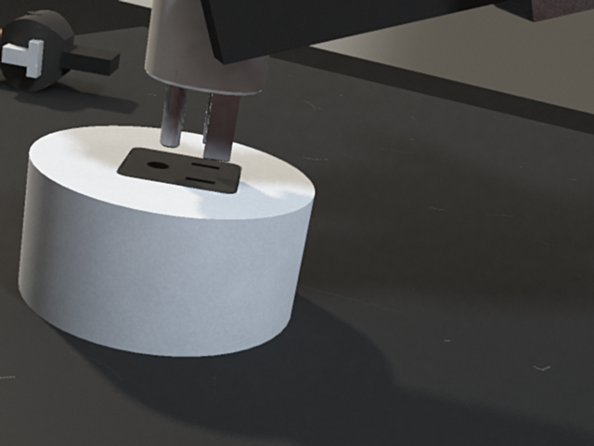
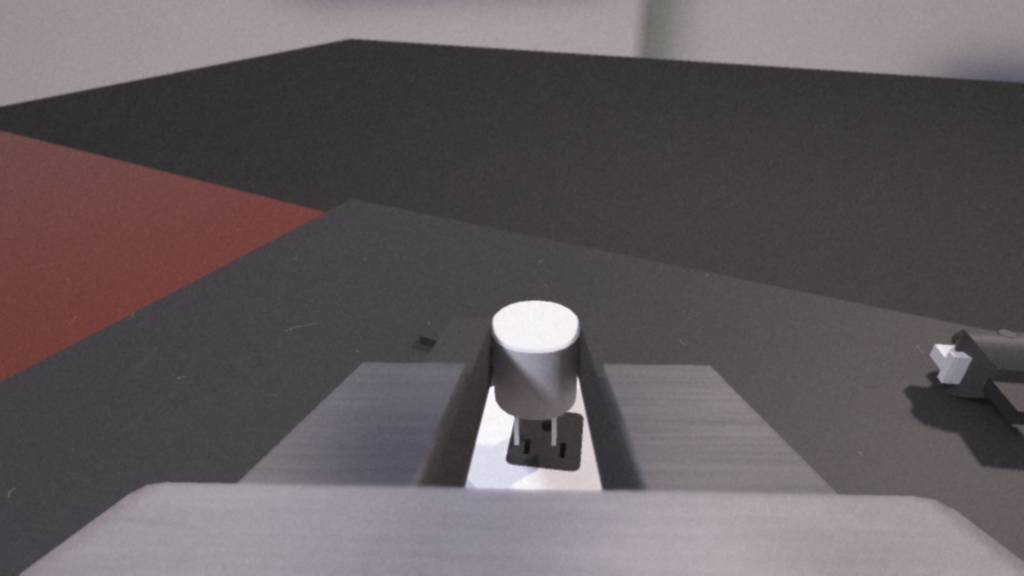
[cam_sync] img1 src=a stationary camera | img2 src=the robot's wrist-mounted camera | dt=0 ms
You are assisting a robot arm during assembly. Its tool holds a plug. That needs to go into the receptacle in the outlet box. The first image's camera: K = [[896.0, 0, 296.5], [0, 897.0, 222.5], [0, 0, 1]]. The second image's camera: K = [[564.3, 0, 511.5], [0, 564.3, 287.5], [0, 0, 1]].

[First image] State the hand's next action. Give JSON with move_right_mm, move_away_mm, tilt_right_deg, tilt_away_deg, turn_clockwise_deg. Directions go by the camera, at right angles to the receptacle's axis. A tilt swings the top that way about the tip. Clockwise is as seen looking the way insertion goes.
{"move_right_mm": -2.1, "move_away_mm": 3.8, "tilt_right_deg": 0, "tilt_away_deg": 0, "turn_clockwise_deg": 7}
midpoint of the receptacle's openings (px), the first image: (182, 169)
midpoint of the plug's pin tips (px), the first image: (194, 149)
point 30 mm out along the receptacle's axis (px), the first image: (199, 47)
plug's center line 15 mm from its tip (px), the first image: (203, 87)
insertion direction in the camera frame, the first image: [-0.18, 0.93, 0.33]
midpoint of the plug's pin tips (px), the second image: (535, 428)
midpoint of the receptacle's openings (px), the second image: (546, 437)
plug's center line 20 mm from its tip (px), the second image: (535, 385)
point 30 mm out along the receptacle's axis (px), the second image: (546, 373)
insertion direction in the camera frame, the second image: [0.02, 0.85, 0.52]
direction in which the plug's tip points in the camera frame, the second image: [0.02, 0.85, 0.52]
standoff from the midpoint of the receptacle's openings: 6.6 mm
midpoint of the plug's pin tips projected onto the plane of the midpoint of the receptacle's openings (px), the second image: (535, 441)
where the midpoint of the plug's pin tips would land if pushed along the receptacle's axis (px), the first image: (190, 175)
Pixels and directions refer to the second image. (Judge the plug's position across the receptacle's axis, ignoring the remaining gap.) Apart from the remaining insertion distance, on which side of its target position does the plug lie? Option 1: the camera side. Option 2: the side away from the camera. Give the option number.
1
